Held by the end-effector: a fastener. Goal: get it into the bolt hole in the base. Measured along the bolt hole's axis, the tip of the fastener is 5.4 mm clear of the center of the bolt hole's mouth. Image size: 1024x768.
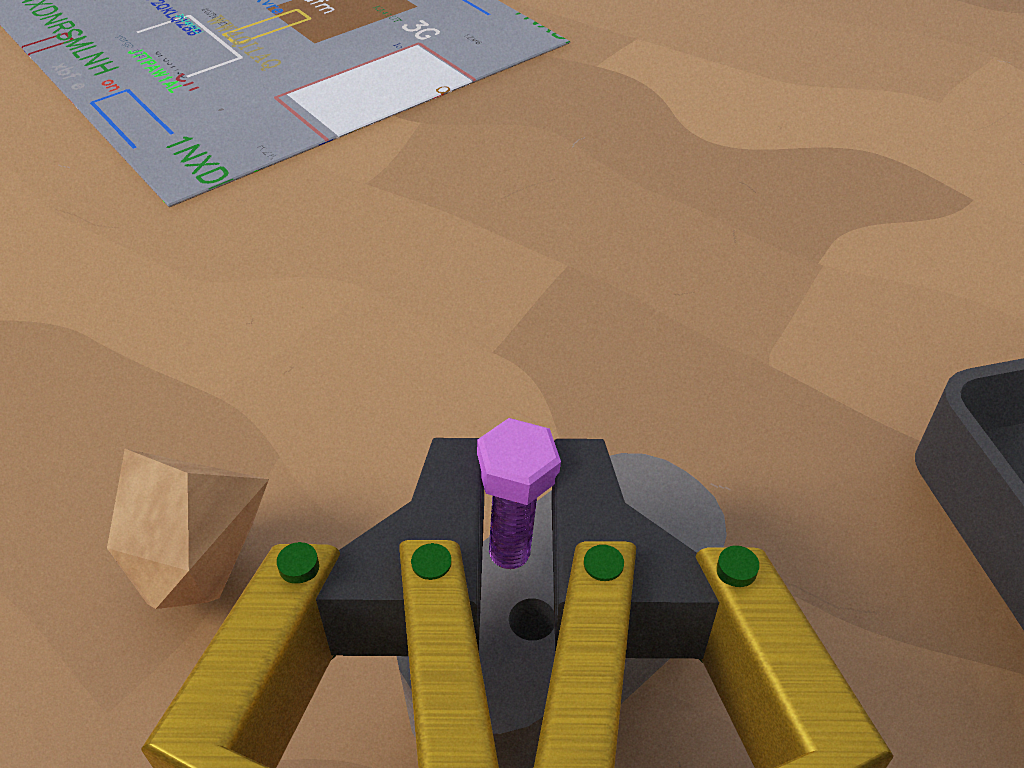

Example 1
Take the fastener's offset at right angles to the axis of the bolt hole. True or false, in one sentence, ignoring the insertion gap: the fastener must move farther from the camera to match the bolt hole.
False, it must not move farther from the camera.

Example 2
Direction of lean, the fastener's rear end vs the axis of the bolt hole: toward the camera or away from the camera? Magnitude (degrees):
toward, 1°

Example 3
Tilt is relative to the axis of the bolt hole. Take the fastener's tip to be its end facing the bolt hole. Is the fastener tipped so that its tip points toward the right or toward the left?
Its tip points toward the left.

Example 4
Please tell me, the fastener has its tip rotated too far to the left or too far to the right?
Too far to the left.

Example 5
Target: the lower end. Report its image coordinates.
(509, 552)

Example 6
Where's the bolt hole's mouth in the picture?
(532, 619)

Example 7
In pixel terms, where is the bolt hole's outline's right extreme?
(555, 619)

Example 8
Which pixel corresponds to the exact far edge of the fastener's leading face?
(509, 534)

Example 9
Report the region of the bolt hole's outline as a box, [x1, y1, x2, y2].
[508, 598, 555, 640]

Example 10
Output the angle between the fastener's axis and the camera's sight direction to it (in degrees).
32°

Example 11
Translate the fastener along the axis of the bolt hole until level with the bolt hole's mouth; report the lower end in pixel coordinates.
(510, 573)

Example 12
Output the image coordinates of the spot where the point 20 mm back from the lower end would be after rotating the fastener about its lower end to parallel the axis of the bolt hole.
(507, 463)

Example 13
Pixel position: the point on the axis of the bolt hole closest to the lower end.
(532, 598)
